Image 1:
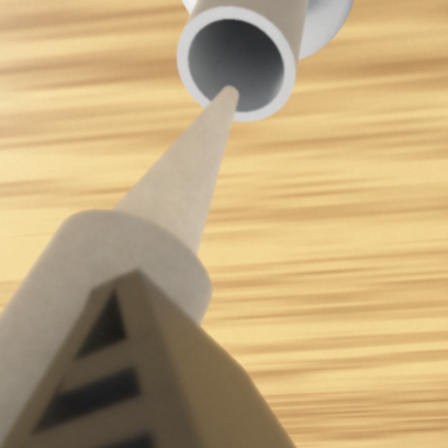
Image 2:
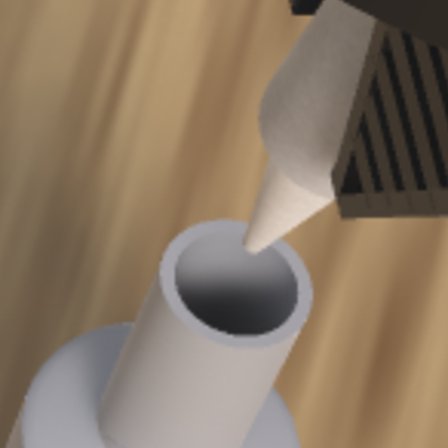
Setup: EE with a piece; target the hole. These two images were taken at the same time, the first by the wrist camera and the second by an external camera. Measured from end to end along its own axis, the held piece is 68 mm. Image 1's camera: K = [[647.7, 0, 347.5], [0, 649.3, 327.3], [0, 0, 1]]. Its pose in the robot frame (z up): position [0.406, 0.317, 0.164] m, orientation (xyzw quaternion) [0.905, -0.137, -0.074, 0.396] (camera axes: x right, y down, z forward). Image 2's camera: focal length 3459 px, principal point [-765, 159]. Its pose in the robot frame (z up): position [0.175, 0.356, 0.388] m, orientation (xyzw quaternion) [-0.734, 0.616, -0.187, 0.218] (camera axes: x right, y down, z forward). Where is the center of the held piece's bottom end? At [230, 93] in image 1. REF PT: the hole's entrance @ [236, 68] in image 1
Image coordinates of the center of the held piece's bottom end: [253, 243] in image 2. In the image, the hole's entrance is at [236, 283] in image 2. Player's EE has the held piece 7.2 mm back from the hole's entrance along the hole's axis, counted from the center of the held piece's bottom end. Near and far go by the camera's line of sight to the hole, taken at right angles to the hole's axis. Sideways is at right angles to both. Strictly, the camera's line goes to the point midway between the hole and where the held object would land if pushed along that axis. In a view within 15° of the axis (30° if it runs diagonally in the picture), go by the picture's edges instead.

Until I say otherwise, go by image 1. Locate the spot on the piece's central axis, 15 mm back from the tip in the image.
[190, 169]
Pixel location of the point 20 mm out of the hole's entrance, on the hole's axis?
[211, 151]
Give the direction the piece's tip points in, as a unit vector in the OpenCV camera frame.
[0.19, -0.77, 0.60]
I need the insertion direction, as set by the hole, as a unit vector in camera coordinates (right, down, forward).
[0.03, -0.74, 0.68]
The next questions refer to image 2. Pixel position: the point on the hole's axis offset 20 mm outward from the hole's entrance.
[286, 178]
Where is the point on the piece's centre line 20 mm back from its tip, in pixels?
[308, 168]
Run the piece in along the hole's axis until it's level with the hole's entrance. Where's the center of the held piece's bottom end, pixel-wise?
[235, 280]
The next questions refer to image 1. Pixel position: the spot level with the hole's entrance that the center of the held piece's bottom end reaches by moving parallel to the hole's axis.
[238, 66]
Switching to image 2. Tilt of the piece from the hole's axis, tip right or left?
left
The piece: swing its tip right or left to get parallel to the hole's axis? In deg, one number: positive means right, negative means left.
5
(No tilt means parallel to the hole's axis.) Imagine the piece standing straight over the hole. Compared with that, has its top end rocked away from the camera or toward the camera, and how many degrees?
Toward the camera, 10 degrees.
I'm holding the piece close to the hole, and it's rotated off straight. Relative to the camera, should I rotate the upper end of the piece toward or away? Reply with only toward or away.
away
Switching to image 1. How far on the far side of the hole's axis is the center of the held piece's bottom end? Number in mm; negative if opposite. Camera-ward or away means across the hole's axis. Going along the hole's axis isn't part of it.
-0.3
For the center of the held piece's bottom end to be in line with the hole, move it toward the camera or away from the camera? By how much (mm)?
0.3 mm away
